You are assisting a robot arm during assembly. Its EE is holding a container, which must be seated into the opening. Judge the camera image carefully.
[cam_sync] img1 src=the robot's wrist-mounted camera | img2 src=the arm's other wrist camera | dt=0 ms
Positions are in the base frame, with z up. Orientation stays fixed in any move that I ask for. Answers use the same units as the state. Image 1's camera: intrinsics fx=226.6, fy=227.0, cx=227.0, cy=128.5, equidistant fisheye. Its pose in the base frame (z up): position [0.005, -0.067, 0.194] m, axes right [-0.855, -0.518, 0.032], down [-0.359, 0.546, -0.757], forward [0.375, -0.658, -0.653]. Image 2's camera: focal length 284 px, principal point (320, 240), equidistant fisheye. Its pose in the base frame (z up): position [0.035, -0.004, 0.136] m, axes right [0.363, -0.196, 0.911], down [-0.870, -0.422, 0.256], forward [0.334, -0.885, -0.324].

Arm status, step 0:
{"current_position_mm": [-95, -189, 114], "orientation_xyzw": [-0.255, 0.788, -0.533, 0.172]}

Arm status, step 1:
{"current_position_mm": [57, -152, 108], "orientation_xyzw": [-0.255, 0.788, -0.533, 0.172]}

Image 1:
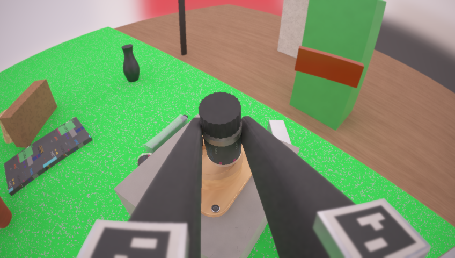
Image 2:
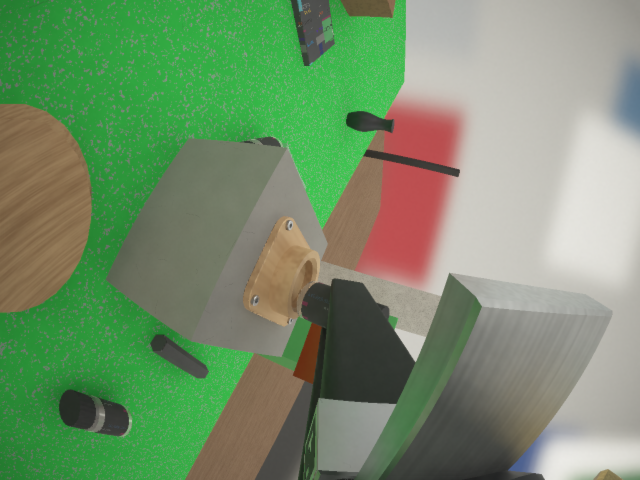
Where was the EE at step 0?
[-95, -189, 114]
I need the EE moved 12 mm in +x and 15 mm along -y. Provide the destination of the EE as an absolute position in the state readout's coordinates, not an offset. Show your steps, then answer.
Now at [57, -152, 108]
Move by [12, -15, 0]
x: 57 + 12 = 69
y: -152 - 15 = -167
z: 108 + 0 = 108
Answer: [69, -167, 108]
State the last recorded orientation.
[-0.255, 0.788, -0.533, 0.172]
